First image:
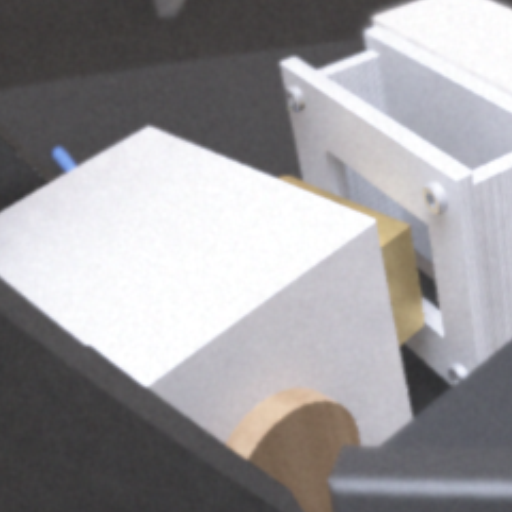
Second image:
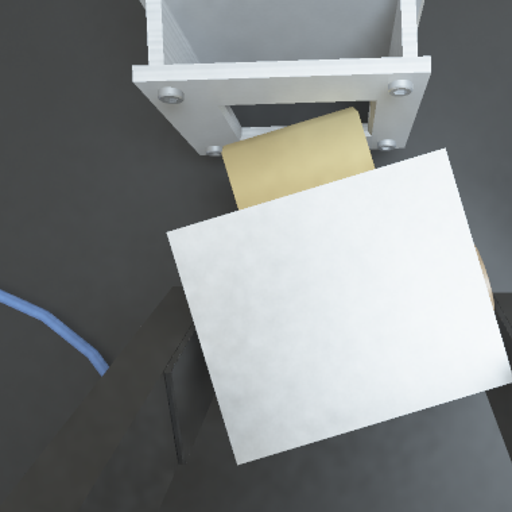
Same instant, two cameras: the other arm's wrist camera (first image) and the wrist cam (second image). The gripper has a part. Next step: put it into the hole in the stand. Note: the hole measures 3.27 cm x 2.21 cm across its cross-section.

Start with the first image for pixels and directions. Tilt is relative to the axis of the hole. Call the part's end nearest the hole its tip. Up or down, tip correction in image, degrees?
Down 8.4°
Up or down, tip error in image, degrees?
Up 8.4°
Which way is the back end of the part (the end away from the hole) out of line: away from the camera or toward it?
Toward it
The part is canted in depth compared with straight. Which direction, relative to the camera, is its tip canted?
Away from the camera
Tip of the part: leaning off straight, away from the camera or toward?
Away
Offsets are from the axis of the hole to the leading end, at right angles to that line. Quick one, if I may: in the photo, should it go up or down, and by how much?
Down, 1.0 mm
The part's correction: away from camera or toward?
Toward the camera.
